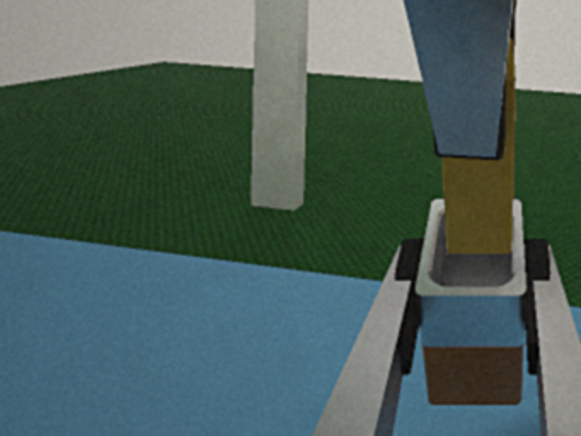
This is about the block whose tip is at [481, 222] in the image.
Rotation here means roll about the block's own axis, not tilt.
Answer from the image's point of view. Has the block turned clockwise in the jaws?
No
